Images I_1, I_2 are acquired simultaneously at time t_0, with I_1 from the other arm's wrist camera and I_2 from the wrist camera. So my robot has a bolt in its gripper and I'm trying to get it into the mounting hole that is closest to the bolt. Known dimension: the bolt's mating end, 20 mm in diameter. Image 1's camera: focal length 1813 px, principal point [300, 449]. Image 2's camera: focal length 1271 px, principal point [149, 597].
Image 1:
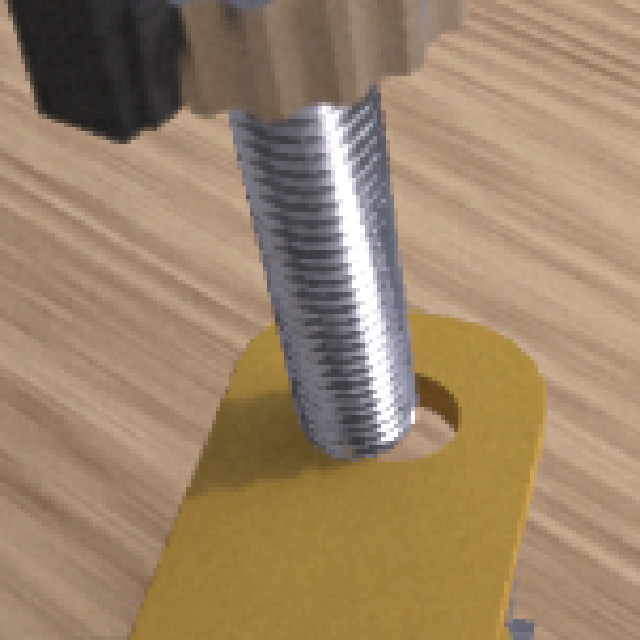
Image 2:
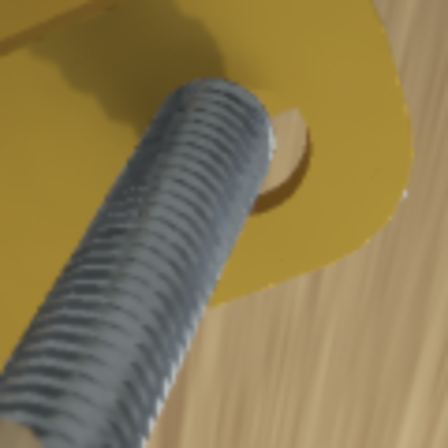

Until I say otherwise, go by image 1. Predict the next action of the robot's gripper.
Tilt the bolt's back end 5° right and 16° away from the camera, pivoting on its leading end. Shift the bolt 6.3 mm right and 1.9 mm away from the camera. Then guide it straight in.
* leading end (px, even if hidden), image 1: [358, 410]
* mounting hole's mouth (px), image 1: [396, 414]
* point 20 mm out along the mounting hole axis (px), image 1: [398, 325]
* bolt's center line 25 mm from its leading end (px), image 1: [343, 330]
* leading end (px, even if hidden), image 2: [216, 136]
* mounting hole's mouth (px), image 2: [246, 154]
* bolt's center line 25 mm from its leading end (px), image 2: [176, 212]
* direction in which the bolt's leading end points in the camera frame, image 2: [0.27, -0.69, 0.67]
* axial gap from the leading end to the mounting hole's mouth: 2.7 mm
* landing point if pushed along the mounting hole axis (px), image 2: [215, 129]
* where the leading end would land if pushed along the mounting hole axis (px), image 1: [358, 422]
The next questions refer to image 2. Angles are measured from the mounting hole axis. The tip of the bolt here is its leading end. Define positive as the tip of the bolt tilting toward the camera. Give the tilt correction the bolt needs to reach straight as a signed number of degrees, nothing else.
-2
